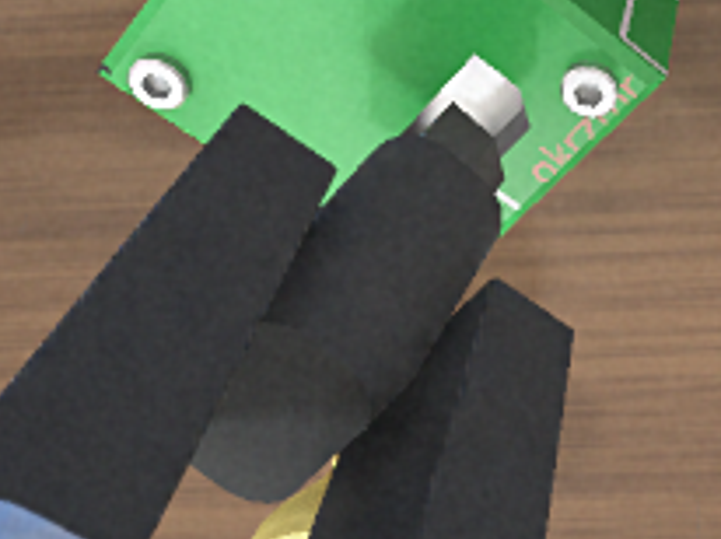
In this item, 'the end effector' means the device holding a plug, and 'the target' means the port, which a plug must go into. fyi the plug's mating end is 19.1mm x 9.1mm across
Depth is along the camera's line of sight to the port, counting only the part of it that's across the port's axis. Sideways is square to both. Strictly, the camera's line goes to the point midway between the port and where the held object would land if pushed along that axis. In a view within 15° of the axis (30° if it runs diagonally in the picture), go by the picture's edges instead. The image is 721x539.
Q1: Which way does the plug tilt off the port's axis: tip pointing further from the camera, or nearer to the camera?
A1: further

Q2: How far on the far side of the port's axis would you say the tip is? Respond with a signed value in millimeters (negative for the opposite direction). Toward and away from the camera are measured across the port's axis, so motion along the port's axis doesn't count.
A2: 1.2

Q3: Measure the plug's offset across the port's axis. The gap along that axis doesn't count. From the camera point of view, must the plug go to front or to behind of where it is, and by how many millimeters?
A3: To front, 1.2 mm

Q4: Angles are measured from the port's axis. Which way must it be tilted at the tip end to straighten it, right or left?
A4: left

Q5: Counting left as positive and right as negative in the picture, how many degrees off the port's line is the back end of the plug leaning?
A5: 8°
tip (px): [433, 187]
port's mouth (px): [457, 139]
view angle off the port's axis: 35 deg
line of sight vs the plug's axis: 35 deg
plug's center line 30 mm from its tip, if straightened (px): [355, 384]
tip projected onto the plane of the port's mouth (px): [449, 146]
